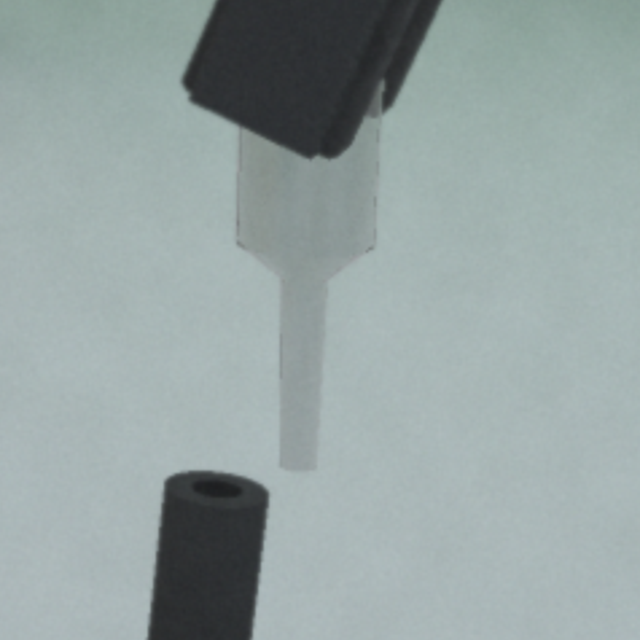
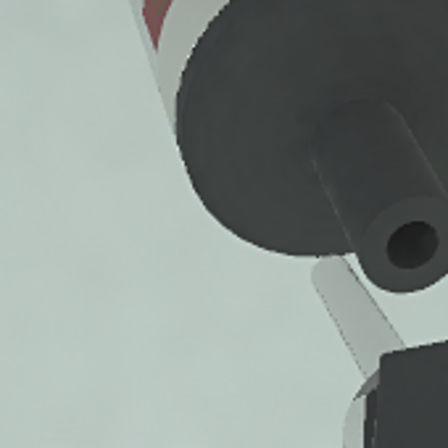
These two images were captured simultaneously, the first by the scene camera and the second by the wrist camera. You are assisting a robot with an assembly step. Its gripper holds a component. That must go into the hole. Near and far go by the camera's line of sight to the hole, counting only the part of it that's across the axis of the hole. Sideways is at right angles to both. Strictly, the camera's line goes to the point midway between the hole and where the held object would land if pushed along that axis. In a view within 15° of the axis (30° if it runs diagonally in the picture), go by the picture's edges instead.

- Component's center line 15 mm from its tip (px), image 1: (303, 291)
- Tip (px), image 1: (297, 466)
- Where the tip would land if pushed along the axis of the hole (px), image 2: (315, 239)
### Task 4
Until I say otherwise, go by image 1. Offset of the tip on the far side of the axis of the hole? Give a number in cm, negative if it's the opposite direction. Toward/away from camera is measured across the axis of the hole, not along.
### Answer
-0.55
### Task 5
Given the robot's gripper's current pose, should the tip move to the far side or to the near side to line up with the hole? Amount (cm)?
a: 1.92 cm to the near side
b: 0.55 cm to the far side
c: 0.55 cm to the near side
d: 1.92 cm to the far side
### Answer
b
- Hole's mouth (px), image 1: (216, 488)
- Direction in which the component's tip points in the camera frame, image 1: [0.00, 0.97, 0.26]
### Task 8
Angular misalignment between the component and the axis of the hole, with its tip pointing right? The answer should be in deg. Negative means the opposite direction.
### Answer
4.9
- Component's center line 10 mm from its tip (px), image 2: (374, 343)
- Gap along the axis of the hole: 0.48 cm
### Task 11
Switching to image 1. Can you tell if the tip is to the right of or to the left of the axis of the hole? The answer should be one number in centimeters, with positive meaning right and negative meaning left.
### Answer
0.65
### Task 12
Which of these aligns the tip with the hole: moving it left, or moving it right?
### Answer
Left
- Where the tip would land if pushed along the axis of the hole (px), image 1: (291, 520)
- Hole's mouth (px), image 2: (412, 245)
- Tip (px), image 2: (329, 272)
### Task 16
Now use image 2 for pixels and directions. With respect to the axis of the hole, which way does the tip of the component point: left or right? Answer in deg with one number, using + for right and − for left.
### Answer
-5.0
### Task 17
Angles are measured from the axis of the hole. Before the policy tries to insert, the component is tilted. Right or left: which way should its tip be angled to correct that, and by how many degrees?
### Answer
Right, 5.0 degrees
